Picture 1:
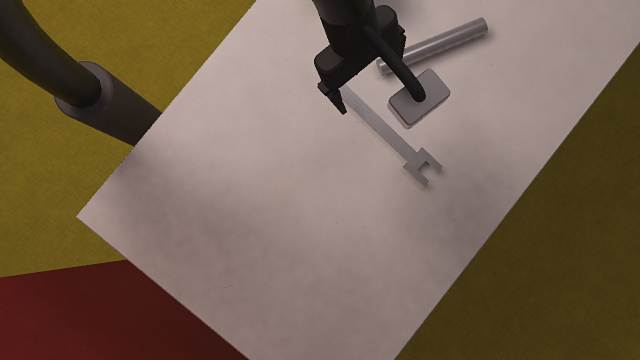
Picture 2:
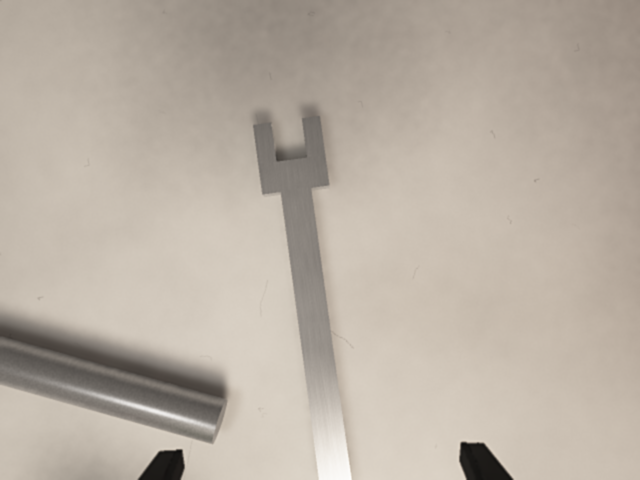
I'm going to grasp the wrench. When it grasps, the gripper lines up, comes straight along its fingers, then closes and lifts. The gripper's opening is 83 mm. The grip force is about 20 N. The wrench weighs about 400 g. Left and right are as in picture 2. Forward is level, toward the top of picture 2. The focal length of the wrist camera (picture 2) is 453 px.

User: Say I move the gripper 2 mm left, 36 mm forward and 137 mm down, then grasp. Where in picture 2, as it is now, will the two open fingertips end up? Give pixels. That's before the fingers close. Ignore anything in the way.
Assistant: (249, 298) and (386, 295)

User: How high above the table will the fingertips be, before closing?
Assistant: 5 mm

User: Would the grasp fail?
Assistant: No
